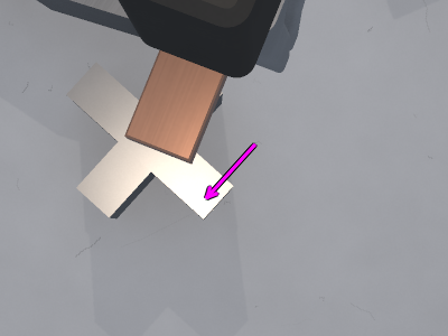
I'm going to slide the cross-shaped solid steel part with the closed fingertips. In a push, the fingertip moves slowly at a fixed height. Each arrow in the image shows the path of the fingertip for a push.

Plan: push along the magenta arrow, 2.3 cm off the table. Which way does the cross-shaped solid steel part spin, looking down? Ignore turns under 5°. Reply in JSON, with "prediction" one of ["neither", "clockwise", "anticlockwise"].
{"prediction": "clockwise"}
